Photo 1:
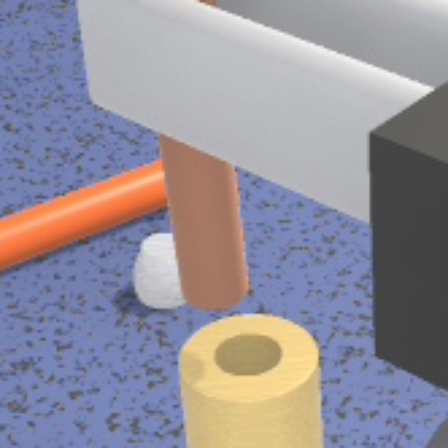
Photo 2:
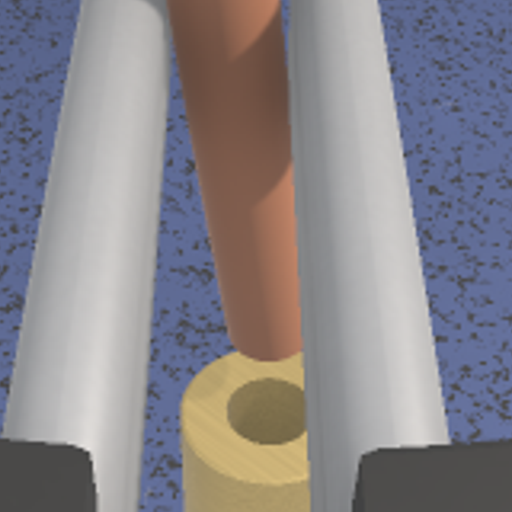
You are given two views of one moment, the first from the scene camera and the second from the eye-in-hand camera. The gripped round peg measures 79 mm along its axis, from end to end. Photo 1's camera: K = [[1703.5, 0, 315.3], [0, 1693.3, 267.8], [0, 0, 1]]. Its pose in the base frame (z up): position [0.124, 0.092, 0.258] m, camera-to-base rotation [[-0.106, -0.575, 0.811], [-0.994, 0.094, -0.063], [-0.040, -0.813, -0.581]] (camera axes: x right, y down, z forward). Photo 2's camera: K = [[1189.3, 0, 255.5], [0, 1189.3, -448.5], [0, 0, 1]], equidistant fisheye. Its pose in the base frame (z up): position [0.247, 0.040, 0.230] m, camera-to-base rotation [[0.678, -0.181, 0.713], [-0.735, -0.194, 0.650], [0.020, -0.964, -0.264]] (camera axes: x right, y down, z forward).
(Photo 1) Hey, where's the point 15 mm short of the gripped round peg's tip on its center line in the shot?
[203, 206]
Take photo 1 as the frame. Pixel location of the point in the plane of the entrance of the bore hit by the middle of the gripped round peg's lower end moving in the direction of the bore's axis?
[219, 340]
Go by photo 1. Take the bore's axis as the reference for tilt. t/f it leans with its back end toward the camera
true
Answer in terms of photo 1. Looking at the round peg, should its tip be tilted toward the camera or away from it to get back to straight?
toward
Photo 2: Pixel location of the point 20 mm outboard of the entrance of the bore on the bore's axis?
[276, 302]
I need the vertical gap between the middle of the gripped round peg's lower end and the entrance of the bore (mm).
8.4 mm
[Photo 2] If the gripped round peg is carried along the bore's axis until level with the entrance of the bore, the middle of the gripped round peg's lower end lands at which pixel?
[269, 374]
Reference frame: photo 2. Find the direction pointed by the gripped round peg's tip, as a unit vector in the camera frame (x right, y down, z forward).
[0.09, 0.94, 0.33]
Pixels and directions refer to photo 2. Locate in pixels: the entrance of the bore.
[270, 411]
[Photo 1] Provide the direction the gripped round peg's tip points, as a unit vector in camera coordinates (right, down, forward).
[0.06, 0.73, 0.68]
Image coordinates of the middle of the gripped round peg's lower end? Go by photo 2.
[271, 330]
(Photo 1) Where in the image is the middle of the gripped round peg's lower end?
[215, 290]
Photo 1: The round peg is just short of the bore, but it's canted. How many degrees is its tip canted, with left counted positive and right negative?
-1.7°
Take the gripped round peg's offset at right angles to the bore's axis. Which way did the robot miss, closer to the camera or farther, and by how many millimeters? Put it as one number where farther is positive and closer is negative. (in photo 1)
+3.8 mm
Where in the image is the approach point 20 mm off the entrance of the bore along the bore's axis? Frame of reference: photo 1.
[238, 232]
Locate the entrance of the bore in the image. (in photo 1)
[248, 354]
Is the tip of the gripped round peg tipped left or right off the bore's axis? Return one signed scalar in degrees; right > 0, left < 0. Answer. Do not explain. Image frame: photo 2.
5.9
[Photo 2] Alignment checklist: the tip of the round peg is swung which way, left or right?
right
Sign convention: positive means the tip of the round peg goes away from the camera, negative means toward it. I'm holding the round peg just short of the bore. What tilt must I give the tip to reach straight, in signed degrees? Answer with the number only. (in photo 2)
-4.3
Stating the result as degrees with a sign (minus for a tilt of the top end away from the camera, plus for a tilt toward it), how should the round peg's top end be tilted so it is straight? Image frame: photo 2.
-4.3°
